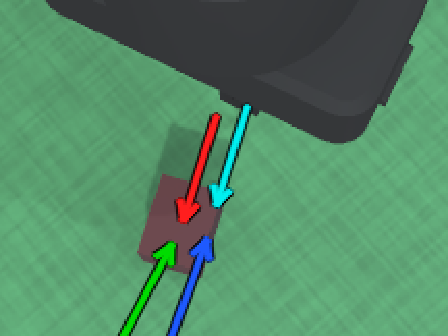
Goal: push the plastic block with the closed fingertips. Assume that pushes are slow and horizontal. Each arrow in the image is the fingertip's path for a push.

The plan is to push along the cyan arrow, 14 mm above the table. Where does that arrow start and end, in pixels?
From [246, 107] to [216, 204]

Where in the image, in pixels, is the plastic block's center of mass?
[182, 227]

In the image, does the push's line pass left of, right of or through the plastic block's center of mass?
Right of it

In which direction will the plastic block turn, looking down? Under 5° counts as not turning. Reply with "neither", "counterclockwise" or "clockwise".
clockwise
